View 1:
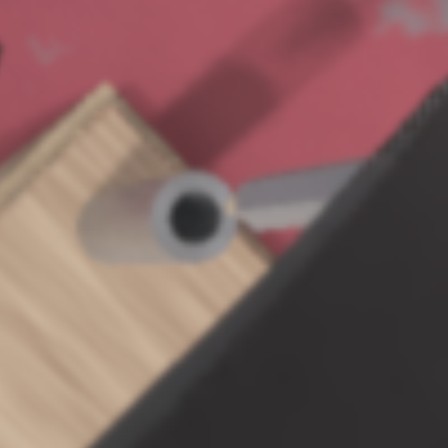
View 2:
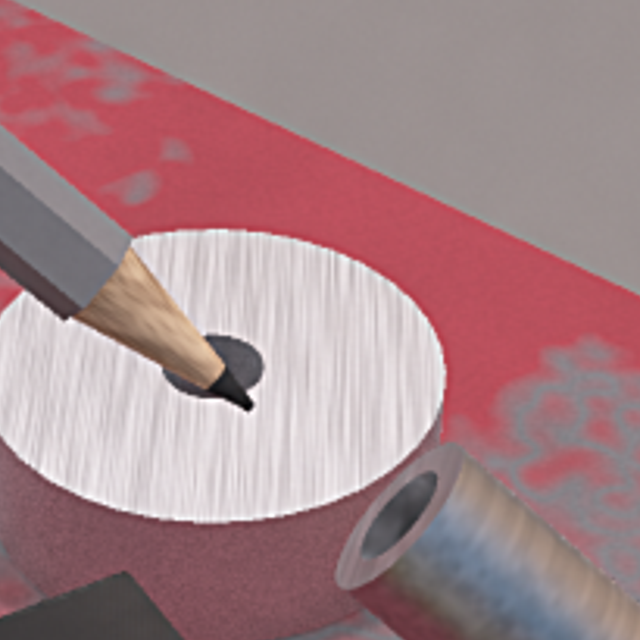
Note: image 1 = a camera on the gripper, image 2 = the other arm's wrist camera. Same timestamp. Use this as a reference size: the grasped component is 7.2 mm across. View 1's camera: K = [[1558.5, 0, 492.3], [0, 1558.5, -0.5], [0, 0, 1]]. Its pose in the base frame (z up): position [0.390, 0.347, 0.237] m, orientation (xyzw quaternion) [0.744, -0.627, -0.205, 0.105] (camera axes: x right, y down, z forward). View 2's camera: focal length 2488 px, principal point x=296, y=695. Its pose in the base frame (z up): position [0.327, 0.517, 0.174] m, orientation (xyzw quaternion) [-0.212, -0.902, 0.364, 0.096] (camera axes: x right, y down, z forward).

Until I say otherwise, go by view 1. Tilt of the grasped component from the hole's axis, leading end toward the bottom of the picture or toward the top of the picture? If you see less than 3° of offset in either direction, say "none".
none

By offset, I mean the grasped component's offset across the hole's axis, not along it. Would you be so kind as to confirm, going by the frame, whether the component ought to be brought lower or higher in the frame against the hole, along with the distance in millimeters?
Lower, 1 mm

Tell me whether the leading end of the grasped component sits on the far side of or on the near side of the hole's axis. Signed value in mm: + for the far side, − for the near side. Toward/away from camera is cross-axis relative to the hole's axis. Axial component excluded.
0
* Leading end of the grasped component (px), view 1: x=224, y=207
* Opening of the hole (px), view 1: x=195, y=217
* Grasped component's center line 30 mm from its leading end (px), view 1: x=309, y=195
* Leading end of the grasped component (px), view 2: x=251, y=408
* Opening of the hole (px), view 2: x=398, y=515
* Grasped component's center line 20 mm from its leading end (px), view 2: x=22, y=215
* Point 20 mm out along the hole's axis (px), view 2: x=183, y=330
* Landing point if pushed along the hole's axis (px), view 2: x=389, y=526
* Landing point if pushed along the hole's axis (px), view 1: x=195, y=210
